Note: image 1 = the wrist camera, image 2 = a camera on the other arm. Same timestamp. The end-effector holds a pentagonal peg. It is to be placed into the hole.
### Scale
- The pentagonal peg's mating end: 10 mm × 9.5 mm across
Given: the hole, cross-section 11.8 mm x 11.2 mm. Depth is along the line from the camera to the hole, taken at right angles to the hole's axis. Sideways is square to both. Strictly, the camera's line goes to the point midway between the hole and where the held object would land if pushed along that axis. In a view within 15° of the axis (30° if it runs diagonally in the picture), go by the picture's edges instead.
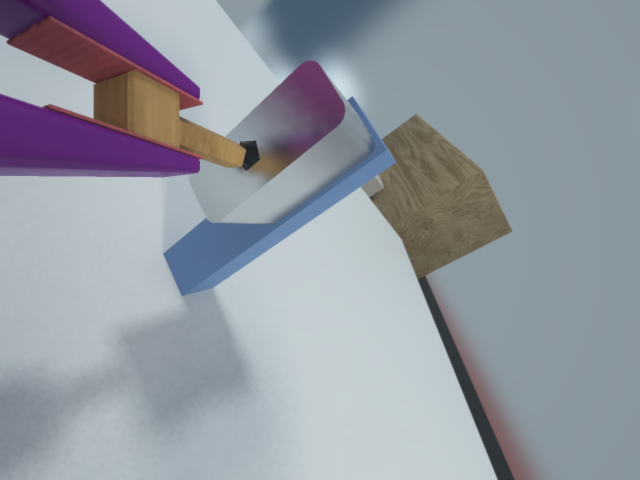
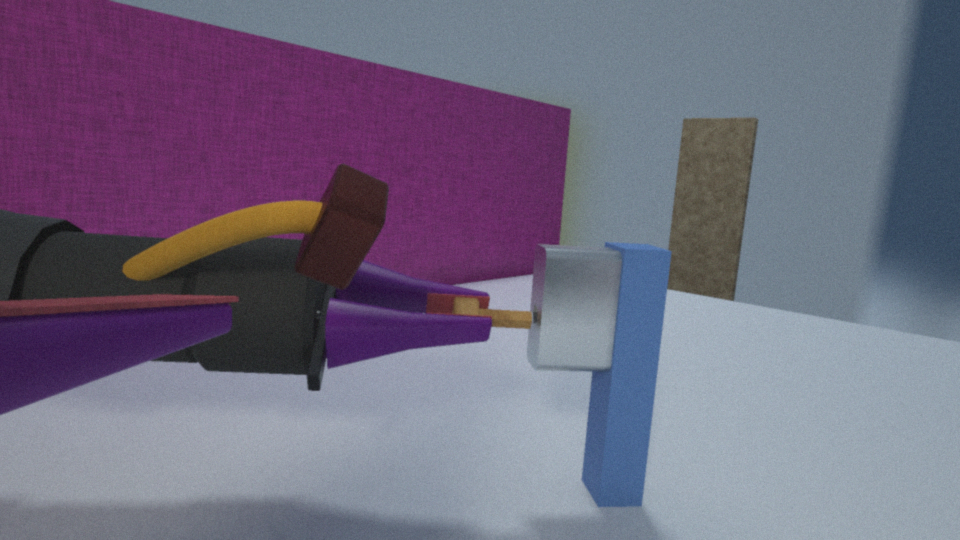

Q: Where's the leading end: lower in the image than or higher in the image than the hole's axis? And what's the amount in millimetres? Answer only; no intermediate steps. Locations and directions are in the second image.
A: Lower, 3 mm

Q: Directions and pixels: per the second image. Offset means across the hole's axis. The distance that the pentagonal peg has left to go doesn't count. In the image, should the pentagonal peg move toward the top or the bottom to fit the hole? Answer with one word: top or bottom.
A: top

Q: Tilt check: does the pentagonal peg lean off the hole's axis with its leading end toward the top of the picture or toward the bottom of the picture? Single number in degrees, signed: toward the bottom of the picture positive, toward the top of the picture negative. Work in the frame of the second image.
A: 1

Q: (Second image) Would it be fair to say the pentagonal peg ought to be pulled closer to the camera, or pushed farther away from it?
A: pulled

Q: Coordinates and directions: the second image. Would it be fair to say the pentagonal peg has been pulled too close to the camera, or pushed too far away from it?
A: pushed

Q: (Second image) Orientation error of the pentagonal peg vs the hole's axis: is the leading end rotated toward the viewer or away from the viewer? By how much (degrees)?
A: Toward, 2 degrees
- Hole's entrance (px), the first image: (247, 154)
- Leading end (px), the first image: (235, 156)
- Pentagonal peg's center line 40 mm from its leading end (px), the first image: (126, 112)
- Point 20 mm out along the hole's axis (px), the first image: (206, 139)
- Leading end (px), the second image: (530, 319)
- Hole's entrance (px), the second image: (535, 314)
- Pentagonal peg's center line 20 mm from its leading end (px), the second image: (495, 317)
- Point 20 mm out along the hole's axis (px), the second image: (500, 313)
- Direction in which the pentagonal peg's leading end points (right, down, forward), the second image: [0.99, 0.06, 0.12]
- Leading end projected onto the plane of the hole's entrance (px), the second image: (534, 319)
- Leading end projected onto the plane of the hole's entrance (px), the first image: (239, 157)

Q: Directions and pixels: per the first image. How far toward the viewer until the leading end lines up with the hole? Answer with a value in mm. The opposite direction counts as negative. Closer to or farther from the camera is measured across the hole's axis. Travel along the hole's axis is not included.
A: 3

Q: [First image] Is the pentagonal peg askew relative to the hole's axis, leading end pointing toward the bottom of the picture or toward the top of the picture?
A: Down

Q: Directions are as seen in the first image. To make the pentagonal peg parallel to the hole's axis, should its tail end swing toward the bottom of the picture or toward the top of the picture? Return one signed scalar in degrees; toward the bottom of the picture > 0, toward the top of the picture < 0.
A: 2
